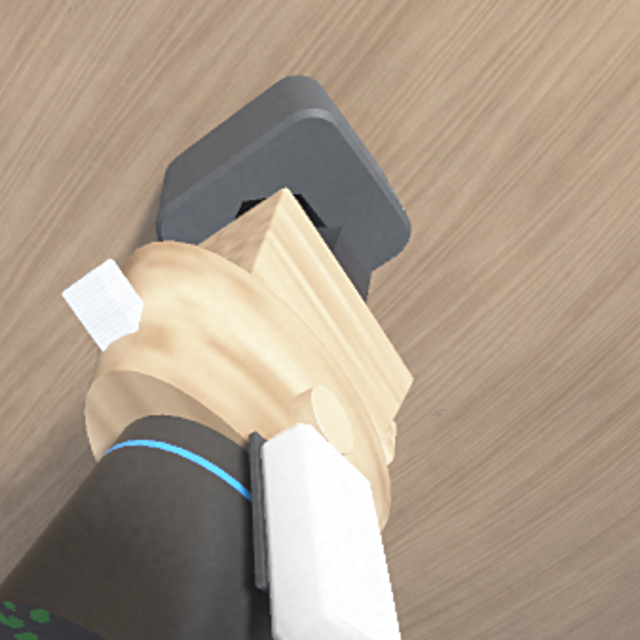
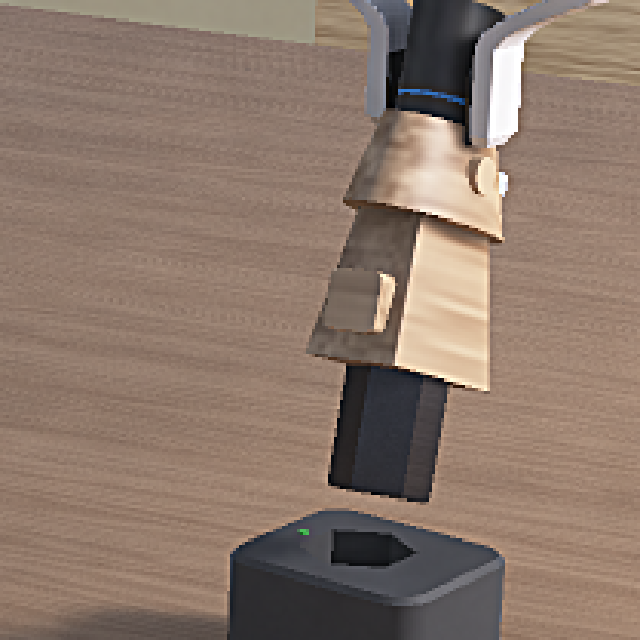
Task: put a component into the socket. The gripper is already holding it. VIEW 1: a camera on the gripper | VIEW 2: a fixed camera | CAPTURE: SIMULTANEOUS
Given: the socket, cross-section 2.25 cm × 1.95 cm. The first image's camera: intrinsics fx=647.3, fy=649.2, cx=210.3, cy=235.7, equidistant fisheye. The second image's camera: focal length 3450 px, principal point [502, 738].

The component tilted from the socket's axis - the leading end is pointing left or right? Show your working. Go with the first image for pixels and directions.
Leading end at [319, 271]
50 mm back along its center line: [258, 411]
If it were straight, that would be at [369, 489]
The difference has a component of 94.6 px left
At about 8.58 px/mm, that's 94.6 / 8.58 = 11.0 mm
Its rear end leans asin(11.0 / 50) = 13° that way, so its leading end points right
Answer: right

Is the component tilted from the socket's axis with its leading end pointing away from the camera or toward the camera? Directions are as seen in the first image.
away

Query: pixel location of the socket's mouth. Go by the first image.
[276, 241]

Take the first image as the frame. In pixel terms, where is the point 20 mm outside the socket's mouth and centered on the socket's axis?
[285, 298]

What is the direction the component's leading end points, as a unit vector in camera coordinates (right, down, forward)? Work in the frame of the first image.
[0.29, -0.26, 0.92]

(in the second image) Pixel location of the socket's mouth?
[358, 548]

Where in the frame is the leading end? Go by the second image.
[377, 494]

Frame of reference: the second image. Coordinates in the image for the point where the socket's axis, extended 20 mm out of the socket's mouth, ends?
[363, 447]

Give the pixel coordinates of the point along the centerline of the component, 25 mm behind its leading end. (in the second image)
[400, 361]

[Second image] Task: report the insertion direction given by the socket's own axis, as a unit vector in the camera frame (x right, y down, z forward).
[-0.06, 0.92, 0.38]

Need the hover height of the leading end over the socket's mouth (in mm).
12.9 mm

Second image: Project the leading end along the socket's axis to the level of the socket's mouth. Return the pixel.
[374, 560]

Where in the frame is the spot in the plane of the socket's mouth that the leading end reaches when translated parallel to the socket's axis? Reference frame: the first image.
[310, 236]

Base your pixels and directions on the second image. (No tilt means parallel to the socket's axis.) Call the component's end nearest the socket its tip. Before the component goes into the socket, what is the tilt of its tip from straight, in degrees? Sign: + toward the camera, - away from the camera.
+20°

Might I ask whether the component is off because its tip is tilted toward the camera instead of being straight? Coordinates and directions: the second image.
Yes
